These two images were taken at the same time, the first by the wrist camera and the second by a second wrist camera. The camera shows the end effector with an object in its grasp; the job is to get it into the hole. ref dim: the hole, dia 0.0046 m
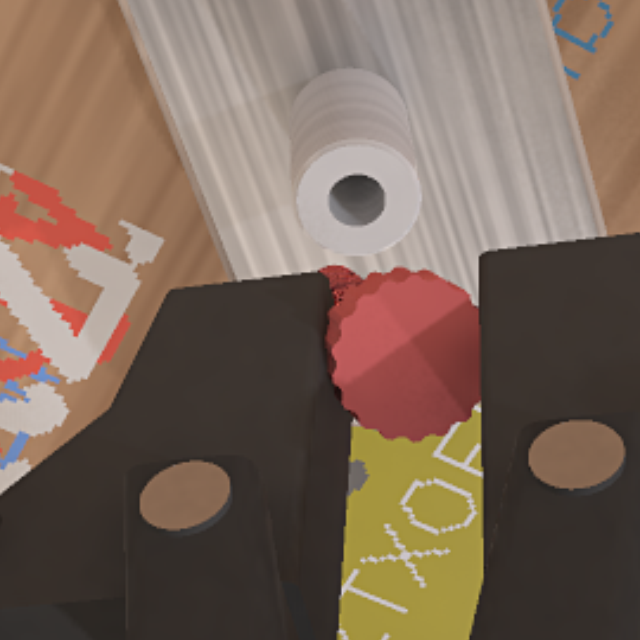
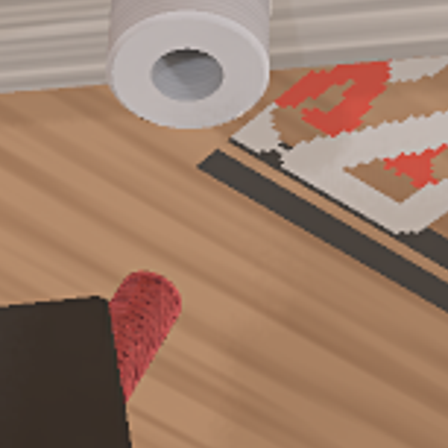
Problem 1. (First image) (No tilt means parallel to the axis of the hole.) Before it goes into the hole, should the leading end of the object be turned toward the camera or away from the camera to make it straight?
toward
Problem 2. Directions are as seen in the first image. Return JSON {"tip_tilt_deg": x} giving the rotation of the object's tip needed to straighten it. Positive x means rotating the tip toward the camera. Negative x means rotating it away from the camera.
{"tip_tilt_deg": 19}
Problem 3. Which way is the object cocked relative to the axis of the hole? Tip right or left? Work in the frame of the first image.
left
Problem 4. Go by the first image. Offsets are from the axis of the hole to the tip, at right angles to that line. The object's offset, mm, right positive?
-2.4 mm
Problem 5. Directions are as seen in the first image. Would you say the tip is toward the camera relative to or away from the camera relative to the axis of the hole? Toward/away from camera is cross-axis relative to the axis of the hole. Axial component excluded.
toward
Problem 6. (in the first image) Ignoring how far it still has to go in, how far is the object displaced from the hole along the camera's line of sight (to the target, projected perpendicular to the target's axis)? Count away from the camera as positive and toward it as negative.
-1.4 mm
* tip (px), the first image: [333, 291]
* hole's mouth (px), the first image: [356, 200]
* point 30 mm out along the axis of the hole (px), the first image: [378, 401]
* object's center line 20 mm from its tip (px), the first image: [396, 344]
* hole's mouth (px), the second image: [187, 75]
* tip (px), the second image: [151, 296]
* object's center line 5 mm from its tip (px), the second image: [122, 343]
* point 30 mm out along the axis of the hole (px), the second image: [171, 442]
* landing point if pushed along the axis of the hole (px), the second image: [162, 100]
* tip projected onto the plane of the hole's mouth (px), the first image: [325, 187]
